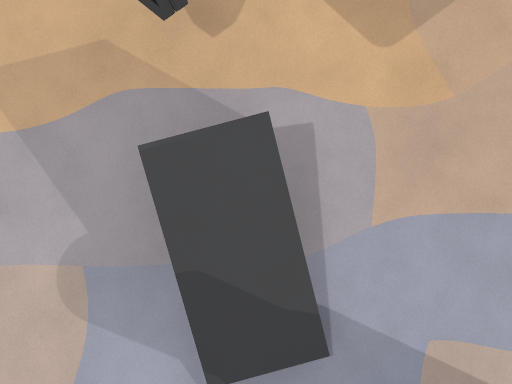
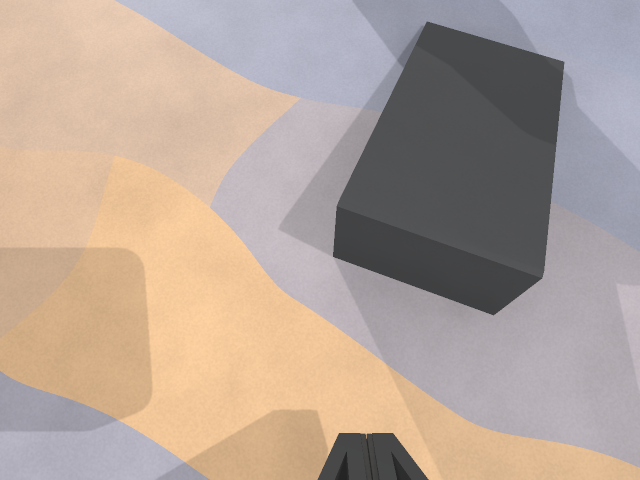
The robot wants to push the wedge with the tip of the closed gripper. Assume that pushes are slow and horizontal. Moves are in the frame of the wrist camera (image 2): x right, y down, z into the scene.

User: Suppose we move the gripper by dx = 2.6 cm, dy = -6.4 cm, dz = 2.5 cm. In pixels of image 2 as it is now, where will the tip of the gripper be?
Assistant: (457, 173)

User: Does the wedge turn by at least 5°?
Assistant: No.
